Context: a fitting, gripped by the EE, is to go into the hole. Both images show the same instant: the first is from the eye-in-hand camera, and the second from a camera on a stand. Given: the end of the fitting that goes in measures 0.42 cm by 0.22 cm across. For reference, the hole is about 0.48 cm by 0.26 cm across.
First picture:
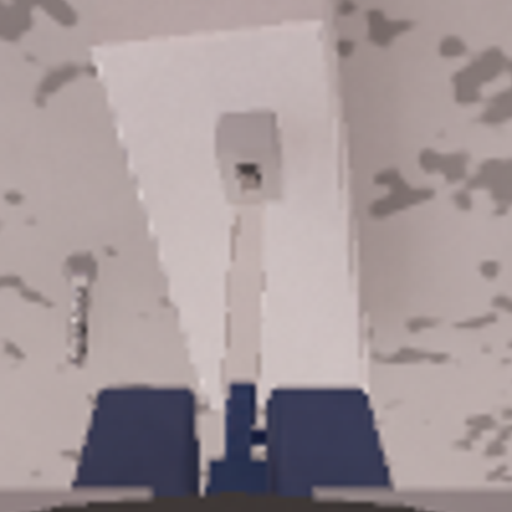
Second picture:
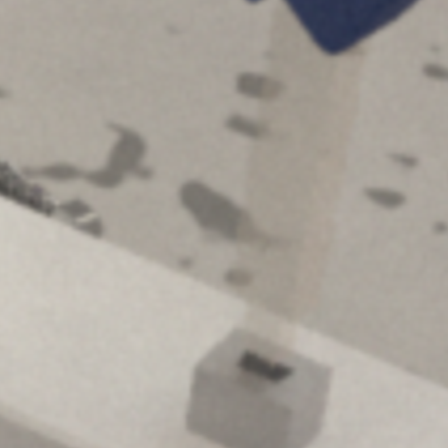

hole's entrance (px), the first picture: x=249, y=177
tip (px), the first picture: x=249, y=187
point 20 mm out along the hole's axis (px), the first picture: x=244, y=306
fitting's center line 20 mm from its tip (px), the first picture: x=244, y=317
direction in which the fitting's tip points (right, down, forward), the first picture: [0.04, -0.85, 0.53]
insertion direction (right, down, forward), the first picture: [0.04, -0.85, 0.53]
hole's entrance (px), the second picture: x=263, y=367
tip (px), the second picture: x=264, y=351
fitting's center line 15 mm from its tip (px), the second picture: x=292, y=191
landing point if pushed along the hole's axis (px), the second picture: x=261, y=366
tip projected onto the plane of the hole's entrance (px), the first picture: x=250, y=178

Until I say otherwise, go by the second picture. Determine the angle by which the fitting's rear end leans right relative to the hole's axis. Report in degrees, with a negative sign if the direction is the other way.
0

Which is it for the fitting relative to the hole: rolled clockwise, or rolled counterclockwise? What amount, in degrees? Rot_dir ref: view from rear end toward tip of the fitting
Hard to tell from this view: somewhere between 34 degrees clockwise and 1 degree clockwise. I'd look again from closer, or from another side.

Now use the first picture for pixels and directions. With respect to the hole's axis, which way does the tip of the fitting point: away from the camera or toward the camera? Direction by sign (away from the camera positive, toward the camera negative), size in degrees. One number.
1

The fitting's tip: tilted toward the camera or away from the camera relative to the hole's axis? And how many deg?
away, 1 degree
